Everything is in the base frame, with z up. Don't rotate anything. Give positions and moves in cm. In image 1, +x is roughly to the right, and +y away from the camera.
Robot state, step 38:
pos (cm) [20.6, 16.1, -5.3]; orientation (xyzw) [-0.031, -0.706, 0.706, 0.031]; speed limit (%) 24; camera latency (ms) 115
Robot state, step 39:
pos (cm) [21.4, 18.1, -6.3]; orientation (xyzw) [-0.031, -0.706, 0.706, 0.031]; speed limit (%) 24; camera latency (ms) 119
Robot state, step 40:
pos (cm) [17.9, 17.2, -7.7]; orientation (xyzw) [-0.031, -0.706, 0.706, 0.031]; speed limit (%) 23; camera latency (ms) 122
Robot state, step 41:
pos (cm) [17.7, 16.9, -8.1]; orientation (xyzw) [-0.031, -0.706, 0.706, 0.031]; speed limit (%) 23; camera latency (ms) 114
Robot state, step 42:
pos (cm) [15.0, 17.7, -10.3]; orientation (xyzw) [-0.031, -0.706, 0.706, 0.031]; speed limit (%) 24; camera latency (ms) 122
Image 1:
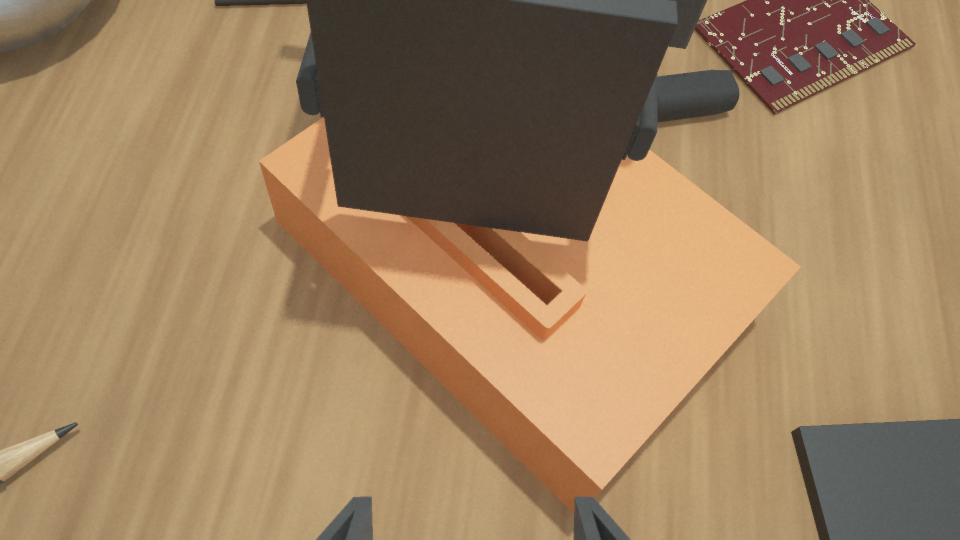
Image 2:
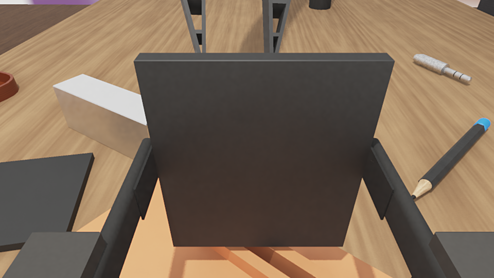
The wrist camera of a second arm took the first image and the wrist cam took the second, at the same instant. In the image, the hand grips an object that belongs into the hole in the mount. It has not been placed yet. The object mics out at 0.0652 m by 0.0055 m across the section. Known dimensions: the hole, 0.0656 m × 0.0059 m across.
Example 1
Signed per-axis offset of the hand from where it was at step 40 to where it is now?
[-2.9, 0.5, -2.6]
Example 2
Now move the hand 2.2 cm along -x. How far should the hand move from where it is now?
[-2.2, 0.0, 0.0]
